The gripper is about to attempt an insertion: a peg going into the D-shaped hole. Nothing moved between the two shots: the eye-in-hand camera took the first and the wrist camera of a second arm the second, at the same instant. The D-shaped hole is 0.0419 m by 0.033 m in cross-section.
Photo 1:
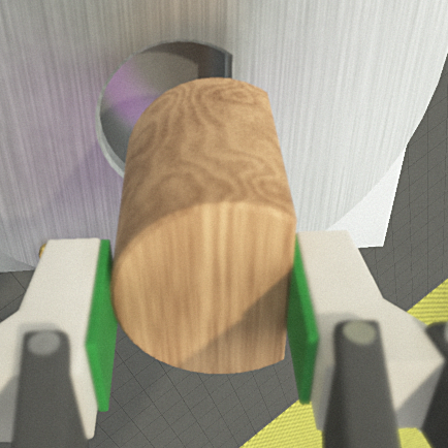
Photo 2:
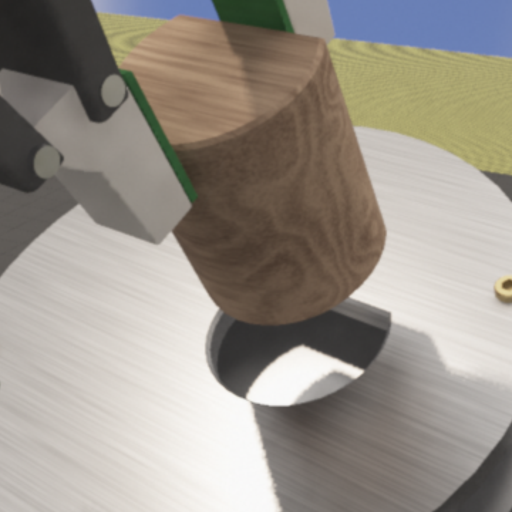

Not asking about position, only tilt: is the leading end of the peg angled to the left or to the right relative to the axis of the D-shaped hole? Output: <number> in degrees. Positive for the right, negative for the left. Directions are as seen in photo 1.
4

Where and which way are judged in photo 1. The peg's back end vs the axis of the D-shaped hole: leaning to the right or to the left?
Left

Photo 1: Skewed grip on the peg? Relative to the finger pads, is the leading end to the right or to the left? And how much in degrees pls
0°

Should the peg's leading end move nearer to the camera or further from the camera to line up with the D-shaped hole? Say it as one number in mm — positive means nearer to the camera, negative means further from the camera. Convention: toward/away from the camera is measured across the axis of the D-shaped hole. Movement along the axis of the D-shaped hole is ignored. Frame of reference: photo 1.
1.3

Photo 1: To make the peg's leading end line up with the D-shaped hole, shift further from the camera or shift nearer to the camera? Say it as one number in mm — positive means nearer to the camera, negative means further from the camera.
1.3

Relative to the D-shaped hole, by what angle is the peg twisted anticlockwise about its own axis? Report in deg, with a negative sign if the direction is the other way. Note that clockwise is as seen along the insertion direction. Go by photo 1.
1
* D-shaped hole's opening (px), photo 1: (180, 124)
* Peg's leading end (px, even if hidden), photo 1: (214, 160)
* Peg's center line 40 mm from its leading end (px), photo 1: (222, 267)
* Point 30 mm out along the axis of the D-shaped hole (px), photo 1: (191, 187)
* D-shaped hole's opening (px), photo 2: (296, 328)
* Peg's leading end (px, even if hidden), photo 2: (293, 250)
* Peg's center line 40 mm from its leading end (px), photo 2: (229, 106)
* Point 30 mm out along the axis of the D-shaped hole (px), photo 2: (259, 231)
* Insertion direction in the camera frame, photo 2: [0.26, 0.62, 0.74]
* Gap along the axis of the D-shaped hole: 18.7 mm
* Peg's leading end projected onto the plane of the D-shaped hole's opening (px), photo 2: (313, 308)
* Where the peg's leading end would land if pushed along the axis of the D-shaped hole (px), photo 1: (206, 124)
